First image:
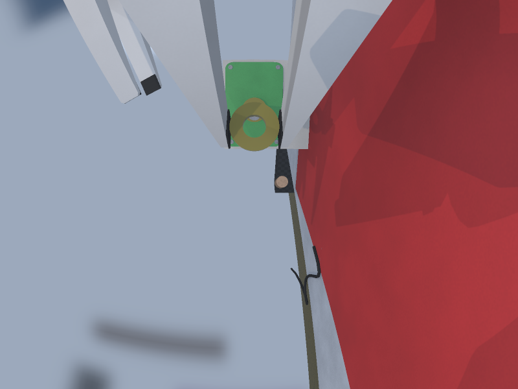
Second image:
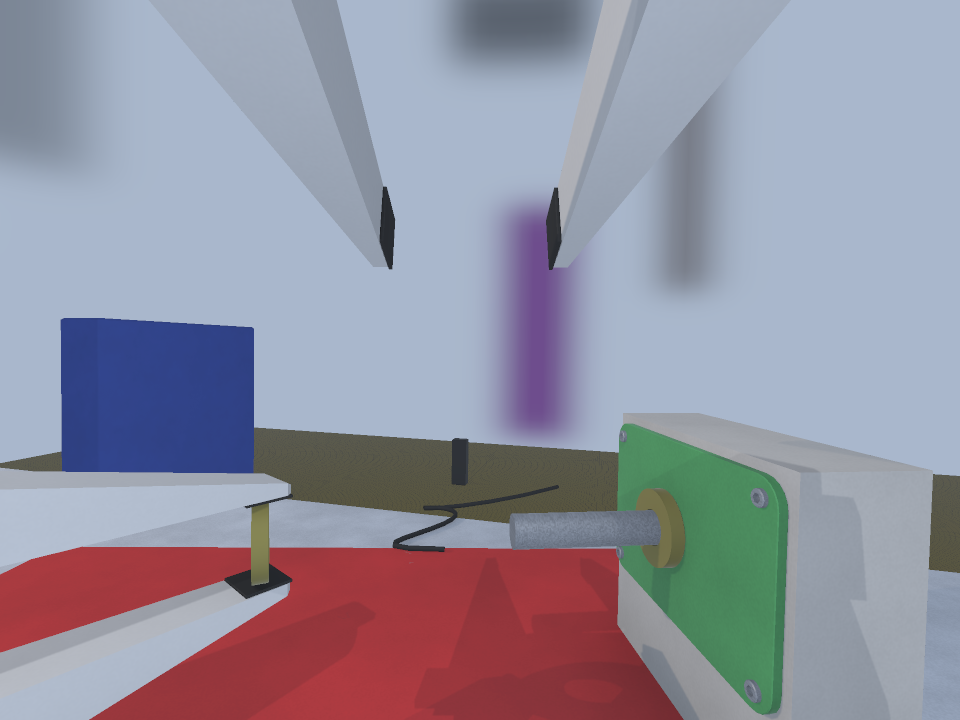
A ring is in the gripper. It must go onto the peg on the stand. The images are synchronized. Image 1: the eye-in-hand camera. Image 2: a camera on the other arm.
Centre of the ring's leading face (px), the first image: (254, 127)
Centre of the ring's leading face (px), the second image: (269, 537)
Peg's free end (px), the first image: (254, 113)
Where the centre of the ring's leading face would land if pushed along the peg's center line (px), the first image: (254, 114)
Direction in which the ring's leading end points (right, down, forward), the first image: [-0.02, -0.11, 0.99]

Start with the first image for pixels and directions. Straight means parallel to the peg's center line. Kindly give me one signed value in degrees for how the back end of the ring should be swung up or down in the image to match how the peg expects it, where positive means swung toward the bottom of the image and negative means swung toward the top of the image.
+17.3°

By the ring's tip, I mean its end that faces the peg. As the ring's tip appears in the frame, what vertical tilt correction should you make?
Tip tilted up
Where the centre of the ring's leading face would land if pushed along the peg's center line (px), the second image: (511, 530)
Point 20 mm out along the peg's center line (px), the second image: (450, 533)
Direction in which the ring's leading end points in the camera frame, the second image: [0.91, 0.00, 0.41]
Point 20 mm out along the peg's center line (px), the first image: (254, 116)
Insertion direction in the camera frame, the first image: [-0.02, -0.40, 0.91]
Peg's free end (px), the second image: (512, 531)
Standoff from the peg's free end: 75.5 mm

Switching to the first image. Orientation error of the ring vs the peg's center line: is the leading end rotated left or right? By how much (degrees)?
Left, 0.3°
